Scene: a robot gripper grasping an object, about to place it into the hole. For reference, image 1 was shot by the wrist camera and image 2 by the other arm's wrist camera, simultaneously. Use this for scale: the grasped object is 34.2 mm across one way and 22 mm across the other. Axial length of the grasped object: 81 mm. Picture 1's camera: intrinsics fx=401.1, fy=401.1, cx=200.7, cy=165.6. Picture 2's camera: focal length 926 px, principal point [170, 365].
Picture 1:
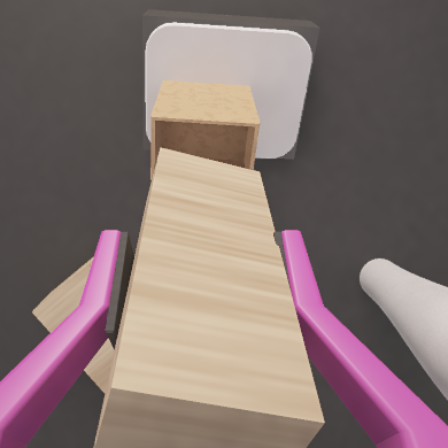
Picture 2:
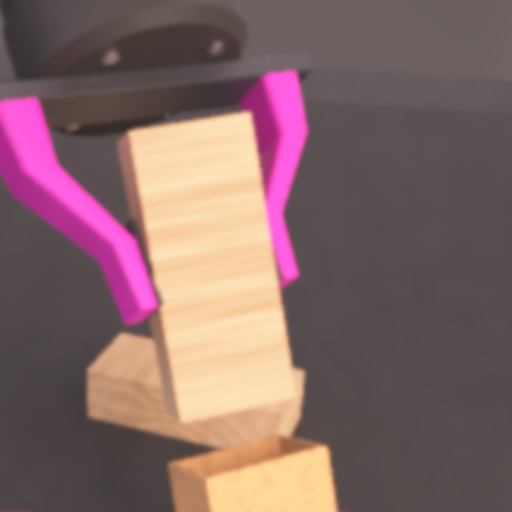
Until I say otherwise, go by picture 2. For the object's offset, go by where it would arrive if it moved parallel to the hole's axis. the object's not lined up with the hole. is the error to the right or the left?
to the left
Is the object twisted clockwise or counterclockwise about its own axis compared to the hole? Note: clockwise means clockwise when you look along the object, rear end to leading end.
clockwise
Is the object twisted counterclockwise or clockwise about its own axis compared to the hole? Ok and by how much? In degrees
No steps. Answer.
clockwise, 12°
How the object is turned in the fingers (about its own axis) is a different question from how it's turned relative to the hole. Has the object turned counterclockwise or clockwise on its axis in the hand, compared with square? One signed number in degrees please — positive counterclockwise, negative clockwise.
-16
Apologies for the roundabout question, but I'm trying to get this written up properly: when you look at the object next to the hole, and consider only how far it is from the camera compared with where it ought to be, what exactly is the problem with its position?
It's too far from the camera
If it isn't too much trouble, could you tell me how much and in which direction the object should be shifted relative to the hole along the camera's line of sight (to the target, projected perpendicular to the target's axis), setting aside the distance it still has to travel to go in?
5.2 mm toward the camera
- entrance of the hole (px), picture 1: [203, 152]
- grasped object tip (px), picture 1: [201, 187]
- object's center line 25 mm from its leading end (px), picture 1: [201, 232]
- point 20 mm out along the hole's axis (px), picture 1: [202, 180]
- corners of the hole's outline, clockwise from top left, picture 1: [155, 120], [255, 126], [247, 183], [154, 177]
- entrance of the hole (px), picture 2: [246, 455]
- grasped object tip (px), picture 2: [229, 404]
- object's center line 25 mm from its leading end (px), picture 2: [215, 321]
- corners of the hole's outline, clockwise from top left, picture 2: [175, 463], [278, 435], [319, 446], [209, 477]
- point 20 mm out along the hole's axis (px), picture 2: [235, 388]
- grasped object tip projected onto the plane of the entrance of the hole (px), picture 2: [236, 452]
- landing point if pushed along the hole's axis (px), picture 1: [202, 166]
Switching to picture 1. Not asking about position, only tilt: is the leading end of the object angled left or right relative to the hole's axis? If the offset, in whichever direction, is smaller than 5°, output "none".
none
